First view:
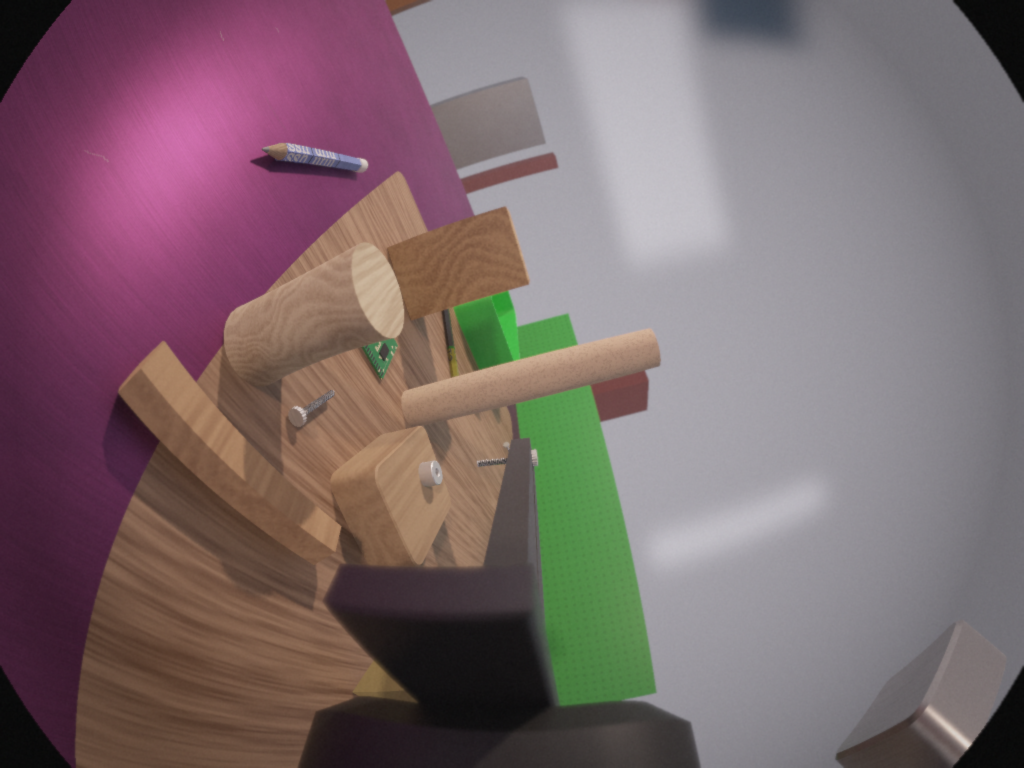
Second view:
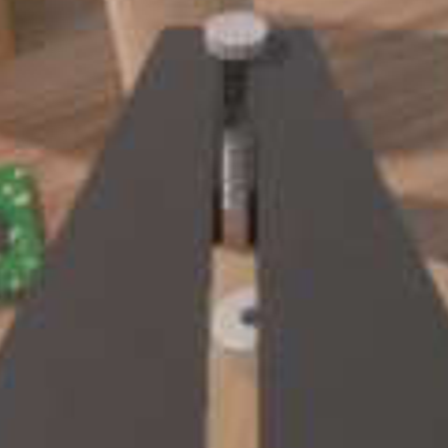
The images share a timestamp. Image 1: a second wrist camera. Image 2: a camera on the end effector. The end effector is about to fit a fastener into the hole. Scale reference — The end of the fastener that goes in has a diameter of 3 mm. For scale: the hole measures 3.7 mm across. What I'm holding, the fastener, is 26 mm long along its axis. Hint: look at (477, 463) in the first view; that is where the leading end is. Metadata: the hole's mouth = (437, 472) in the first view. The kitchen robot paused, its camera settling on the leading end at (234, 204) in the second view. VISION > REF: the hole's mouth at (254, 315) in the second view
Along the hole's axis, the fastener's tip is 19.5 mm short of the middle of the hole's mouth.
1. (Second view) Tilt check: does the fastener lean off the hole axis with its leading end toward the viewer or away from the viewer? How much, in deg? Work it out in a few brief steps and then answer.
If it were straight, the fastener would be seen about 49° from end-on
It's seen about 50° from end-on
Its rear end leans 50 - 49 = 1° away from the viewer, so its leading end points toward the viewer
=> 1 degree toward
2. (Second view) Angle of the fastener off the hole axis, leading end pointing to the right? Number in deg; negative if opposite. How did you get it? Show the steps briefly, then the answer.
Leading end at (234, 204)
20 mm back along its center line: (236, 73)
If it were straight, that would be at (212, 77)
The difference has a component of 24.2 px to the right
At about 8.61 px/mm, that's 24.2 / 8.61 = 2.8 mm
Its rear end leans asin(2.8 / 20) = 8° that way, so its leading end points to the left
=> -8
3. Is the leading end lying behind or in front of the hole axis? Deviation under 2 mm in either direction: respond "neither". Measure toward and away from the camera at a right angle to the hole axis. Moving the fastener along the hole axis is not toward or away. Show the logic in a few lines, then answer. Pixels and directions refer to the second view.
The second view: leading end at (234, 204), hole at (254, 315)
The first view: leading end at (477, 463), hole at (437, 472)
Let g be the gap along the axis, d the offset away from the second view's camera, and s the offset to the right in the second view
s ≈ 0.1 mm
In the second view it looks 14.2 mm out along the axis: 0.7 g + 0.72 d = 14.2
In the first view it looks -0.5 mm across the axis (down is positive): -0.64 d + 0.77 s = -0.5
Solving: g = 19.4 mm, d = 0.9 mm
=> neither
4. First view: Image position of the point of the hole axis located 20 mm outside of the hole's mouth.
(478, 464)
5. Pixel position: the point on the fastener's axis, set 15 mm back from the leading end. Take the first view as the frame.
(511, 460)
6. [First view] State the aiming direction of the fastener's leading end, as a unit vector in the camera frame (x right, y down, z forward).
[-0.99, 0.12, 0.09]
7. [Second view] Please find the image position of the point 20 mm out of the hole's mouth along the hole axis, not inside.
(234, 205)
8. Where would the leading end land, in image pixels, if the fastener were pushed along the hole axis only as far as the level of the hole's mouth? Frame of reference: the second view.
(254, 311)
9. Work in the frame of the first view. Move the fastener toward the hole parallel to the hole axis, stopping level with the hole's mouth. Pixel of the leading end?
(437, 471)
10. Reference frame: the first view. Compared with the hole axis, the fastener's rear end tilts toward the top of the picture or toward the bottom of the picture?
down
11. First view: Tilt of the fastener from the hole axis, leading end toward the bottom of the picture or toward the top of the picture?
up
